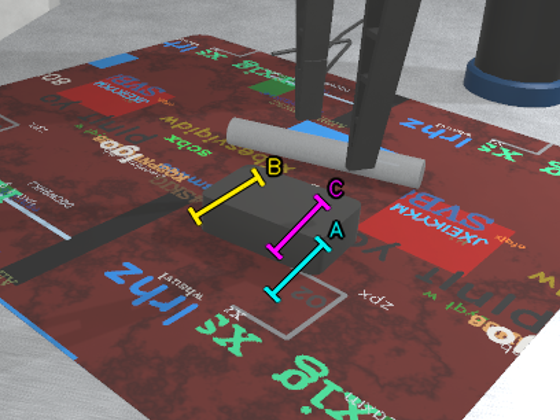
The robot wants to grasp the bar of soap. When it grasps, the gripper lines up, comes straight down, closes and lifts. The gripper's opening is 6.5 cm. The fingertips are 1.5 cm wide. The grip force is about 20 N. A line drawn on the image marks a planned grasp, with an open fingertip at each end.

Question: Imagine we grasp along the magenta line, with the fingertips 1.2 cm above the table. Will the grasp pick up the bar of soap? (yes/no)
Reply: yes
